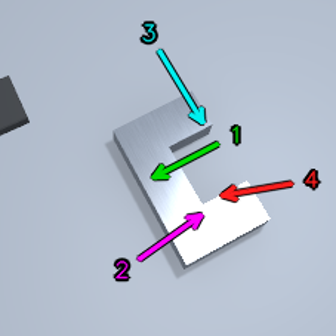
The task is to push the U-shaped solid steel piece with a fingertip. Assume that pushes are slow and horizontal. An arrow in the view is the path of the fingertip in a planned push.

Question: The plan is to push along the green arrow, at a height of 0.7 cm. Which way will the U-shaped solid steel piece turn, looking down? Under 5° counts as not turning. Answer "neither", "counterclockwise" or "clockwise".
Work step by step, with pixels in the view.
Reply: The push goes from (217, 144) to (154, 177).
In the view, it goes mostly left.
The center of mass is at (182, 180).
The push's line passes above the center of mass.
Pushing left, above the center of mass, turns it counterclockwise.
Answer: counterclockwise
